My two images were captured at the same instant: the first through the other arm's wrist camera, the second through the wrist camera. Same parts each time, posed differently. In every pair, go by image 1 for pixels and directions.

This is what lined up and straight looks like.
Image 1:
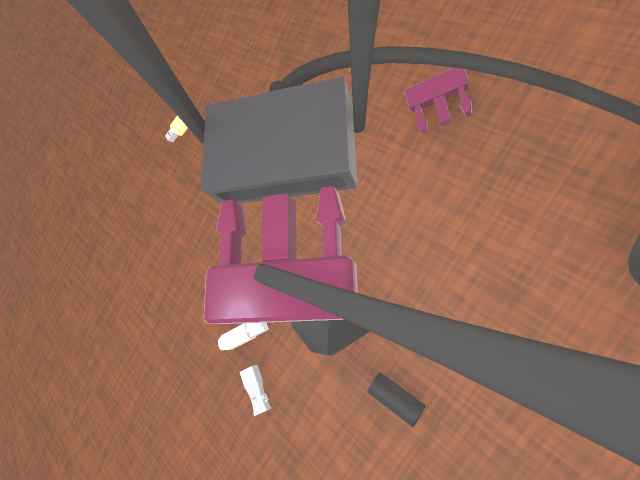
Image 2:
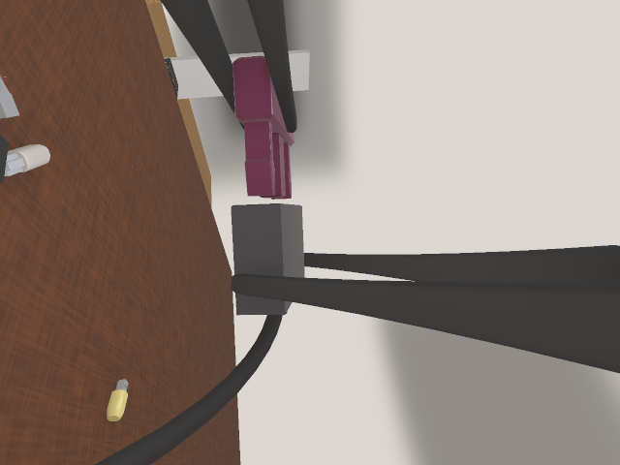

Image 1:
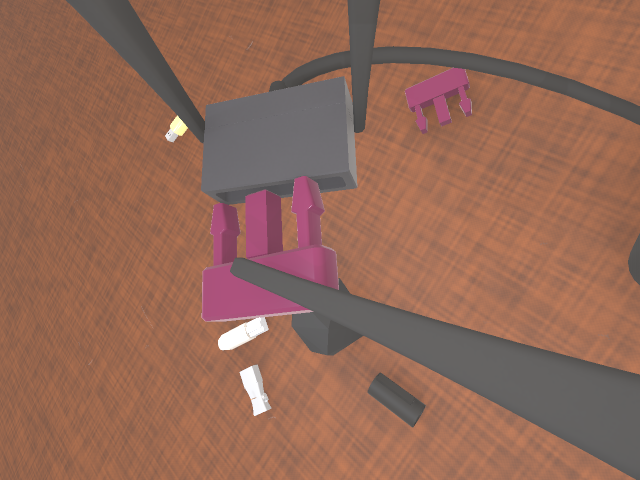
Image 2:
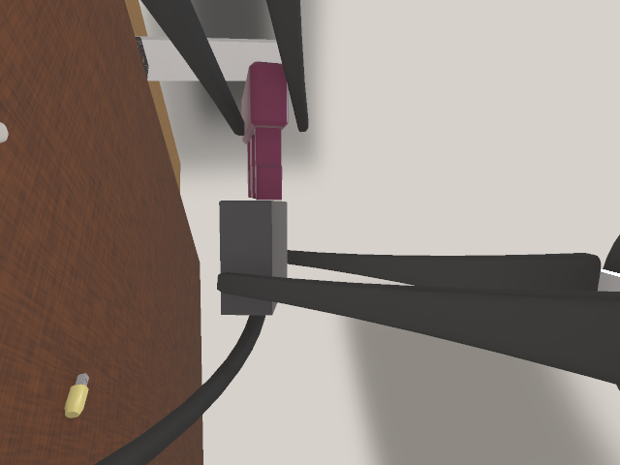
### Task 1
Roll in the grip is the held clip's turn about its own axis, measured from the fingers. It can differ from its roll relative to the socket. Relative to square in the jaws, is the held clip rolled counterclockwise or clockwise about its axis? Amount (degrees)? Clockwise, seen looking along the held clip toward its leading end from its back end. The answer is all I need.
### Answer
20° counterclockwise
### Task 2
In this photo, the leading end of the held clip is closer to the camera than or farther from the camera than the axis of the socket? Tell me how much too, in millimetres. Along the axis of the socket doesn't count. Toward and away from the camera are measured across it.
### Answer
1.9 mm farther
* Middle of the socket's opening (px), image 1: (279, 190)
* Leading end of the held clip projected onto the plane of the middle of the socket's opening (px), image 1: (263, 192)

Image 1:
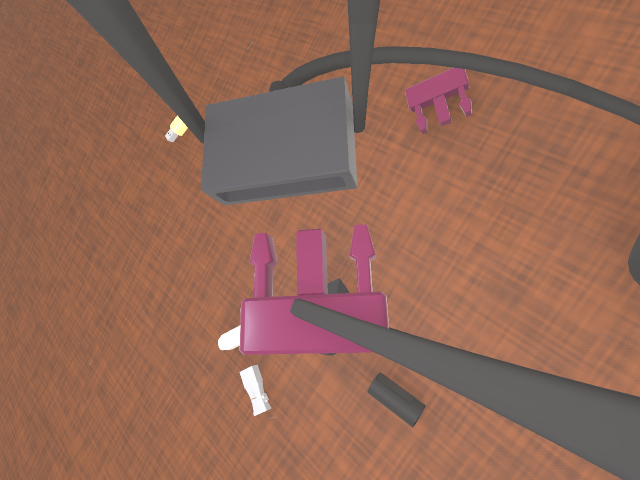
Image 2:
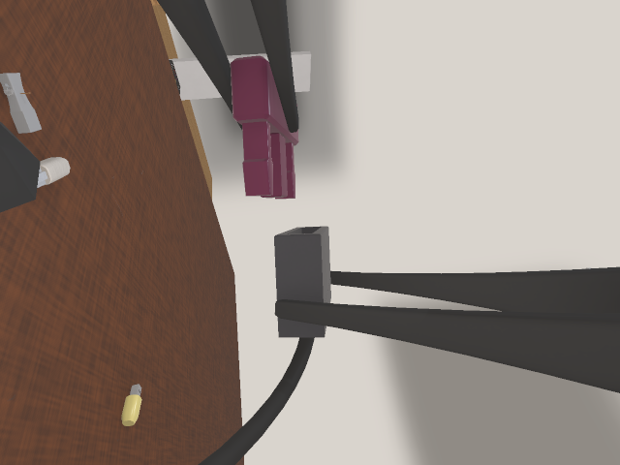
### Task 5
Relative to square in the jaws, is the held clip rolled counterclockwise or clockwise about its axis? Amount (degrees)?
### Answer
4° clockwise
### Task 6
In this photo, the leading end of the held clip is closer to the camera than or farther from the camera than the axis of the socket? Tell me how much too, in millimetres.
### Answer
6.2 mm farther
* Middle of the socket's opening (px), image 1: (279, 190)
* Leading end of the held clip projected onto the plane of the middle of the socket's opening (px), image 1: (310, 197)
